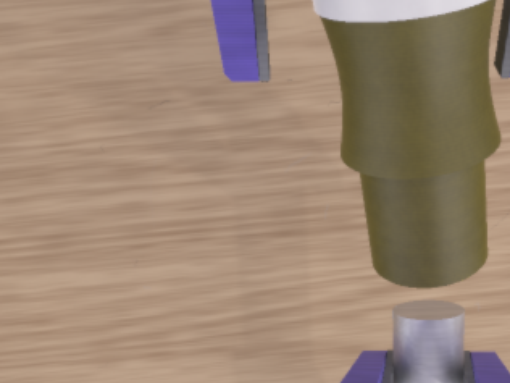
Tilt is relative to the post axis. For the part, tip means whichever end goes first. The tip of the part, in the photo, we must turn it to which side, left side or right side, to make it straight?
left

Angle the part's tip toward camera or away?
toward

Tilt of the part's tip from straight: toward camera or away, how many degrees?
Away, 20°

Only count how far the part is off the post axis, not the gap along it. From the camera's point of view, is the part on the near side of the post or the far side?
The near side.

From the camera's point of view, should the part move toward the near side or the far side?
Toward the far side.

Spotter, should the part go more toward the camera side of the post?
No
